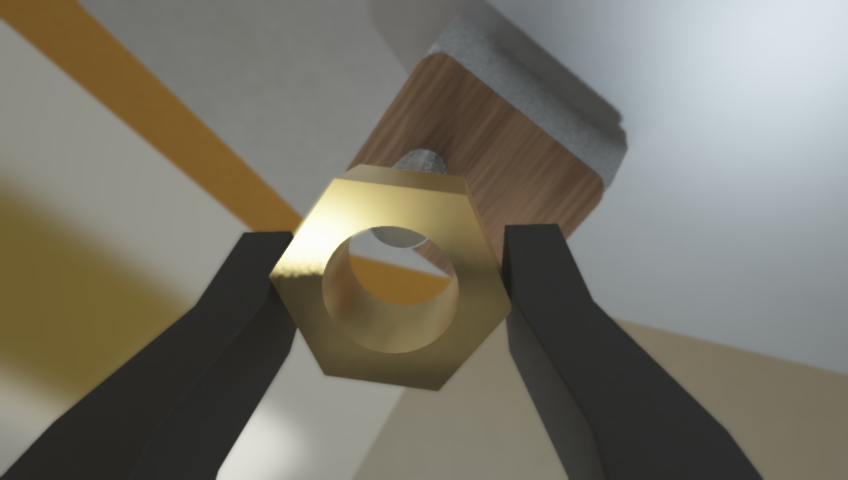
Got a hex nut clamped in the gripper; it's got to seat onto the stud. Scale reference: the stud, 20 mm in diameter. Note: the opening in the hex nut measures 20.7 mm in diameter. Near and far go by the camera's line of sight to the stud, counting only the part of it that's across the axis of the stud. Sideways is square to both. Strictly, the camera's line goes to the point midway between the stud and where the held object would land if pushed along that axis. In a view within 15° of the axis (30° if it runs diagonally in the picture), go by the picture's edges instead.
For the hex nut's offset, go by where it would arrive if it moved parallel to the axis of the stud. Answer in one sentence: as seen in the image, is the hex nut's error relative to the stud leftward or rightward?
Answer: Its error is rightward.
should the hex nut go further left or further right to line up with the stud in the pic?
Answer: further left
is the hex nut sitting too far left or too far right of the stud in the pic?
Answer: too far right
